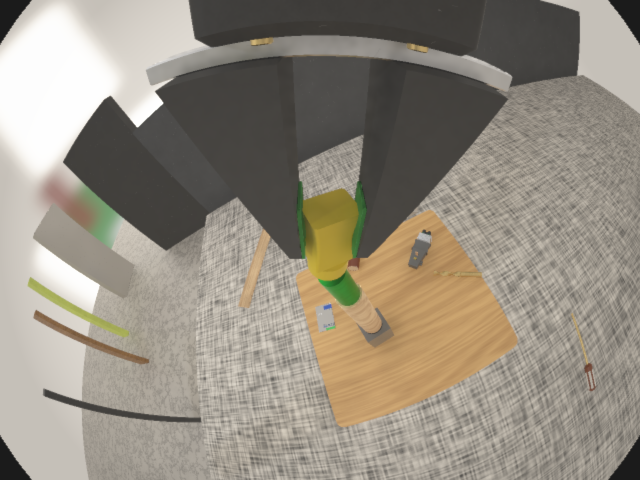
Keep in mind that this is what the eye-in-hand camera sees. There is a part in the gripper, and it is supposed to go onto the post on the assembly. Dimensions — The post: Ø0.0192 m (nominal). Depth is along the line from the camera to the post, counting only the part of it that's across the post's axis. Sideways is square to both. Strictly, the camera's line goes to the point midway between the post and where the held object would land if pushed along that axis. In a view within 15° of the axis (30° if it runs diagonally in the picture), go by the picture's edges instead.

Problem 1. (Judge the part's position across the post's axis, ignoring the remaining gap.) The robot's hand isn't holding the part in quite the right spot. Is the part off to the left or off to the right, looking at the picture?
It's off to the right.

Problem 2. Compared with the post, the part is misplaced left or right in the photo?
Right

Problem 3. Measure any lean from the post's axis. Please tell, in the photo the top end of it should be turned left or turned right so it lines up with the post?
left

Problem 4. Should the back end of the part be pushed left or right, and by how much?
Left, 19°

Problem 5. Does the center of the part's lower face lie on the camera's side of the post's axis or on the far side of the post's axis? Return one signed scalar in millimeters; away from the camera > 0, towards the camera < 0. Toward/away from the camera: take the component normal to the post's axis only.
-1
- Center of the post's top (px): (331, 272)
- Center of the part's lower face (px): (327, 263)
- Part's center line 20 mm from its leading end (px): (328, 243)
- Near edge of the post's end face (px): (339, 283)
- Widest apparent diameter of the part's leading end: 40 px
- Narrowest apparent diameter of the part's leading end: 34 px
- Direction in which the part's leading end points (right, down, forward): [0.00, 0.59, 0.81]
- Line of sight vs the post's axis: 32 degrees
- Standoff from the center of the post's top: 13 mm
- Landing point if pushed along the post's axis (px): (334, 272)
